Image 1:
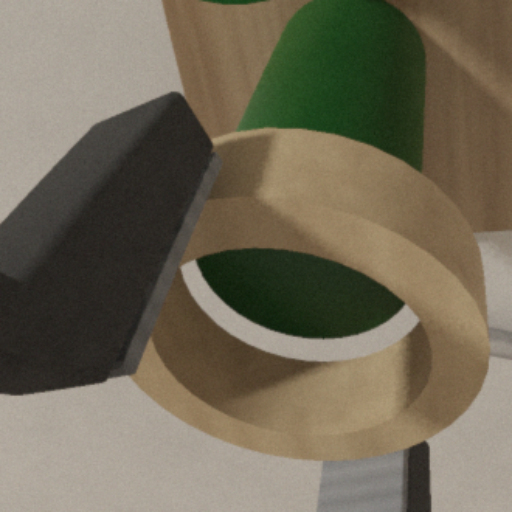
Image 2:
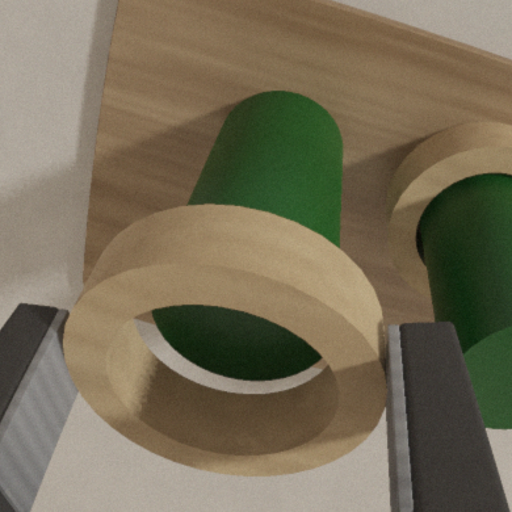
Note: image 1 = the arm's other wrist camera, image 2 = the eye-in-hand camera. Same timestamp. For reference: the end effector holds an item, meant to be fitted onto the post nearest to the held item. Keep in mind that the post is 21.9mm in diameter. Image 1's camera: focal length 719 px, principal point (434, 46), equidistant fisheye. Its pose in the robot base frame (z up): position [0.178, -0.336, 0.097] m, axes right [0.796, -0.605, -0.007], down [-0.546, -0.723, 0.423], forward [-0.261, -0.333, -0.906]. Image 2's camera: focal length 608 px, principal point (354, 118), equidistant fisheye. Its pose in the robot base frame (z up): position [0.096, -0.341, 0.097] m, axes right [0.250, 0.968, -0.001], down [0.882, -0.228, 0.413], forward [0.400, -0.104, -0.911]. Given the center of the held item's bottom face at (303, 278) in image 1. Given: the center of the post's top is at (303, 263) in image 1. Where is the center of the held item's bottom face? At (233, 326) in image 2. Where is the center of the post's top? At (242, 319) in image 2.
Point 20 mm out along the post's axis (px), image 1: (265, 436)
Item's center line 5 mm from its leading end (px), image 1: (295, 316)
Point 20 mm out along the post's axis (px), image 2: (212, 463)
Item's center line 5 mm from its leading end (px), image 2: (226, 358)
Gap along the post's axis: 1.4 mm
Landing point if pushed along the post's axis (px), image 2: (235, 318)
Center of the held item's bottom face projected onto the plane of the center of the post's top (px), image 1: (305, 268)
